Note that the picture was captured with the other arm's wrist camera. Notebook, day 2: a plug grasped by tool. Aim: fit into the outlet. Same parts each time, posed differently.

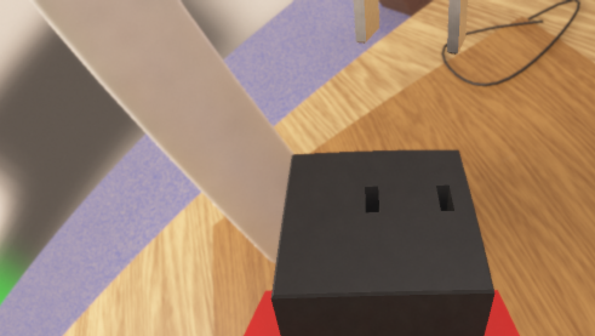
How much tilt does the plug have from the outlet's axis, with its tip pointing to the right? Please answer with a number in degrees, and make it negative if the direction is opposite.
0
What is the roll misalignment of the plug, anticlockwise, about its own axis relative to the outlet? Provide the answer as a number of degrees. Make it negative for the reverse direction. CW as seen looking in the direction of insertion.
-20
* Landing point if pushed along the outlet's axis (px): x=408, y=197

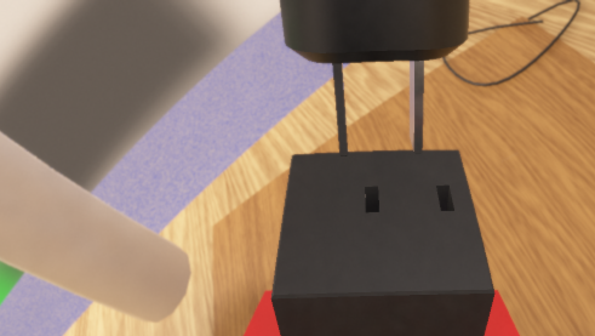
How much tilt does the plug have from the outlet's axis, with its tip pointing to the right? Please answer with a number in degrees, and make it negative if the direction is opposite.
0
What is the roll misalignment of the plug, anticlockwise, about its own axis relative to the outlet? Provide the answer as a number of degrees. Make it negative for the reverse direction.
2
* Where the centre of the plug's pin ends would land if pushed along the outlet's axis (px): x=380, y=173

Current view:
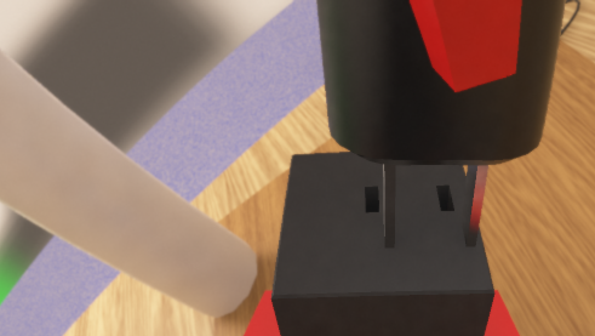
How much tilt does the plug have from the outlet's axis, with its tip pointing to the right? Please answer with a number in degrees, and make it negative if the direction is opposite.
0
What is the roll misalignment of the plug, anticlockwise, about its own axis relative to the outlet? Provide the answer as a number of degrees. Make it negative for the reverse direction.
-1
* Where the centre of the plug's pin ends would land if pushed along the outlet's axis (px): x=428, y=235

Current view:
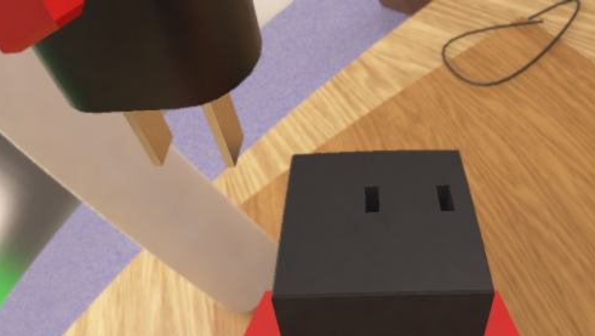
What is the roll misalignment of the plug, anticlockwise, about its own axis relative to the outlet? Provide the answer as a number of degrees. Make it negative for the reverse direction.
-8
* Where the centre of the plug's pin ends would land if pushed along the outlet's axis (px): x=215, y=209

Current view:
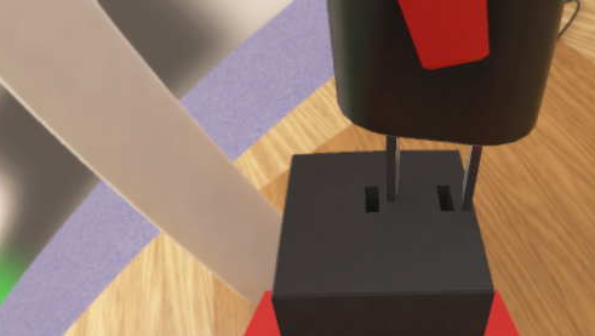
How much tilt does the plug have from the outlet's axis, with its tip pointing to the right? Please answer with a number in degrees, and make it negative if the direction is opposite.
-1
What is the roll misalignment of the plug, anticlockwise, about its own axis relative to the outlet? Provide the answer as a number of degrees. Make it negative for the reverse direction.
-10
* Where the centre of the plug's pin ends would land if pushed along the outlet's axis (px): x=429, y=198

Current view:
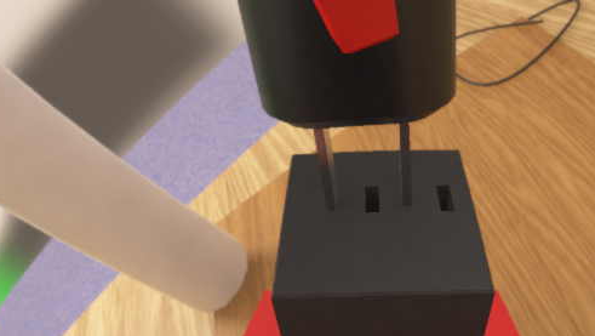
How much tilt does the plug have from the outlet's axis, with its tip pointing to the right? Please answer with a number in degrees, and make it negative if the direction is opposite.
3
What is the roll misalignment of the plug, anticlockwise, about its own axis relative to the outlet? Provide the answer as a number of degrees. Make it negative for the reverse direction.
-2
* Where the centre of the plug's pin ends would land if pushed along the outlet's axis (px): x=369, y=199

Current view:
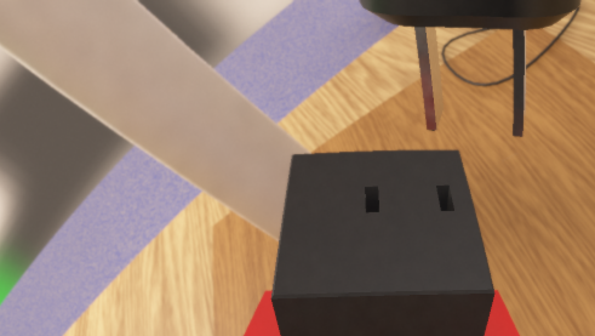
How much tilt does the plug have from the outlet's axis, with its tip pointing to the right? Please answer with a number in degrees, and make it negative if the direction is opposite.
7
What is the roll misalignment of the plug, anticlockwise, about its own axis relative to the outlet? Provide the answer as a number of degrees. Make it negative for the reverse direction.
-17
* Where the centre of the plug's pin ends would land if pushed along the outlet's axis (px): x=466, y=207

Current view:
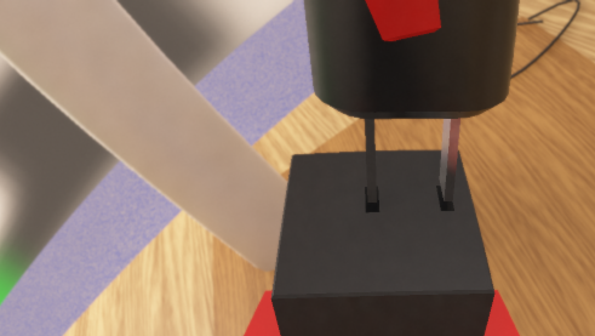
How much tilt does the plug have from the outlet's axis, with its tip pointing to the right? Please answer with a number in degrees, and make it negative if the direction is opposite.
0
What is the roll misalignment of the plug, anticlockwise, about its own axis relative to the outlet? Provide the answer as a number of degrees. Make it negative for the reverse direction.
0
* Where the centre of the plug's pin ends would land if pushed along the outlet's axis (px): x=408, y=198
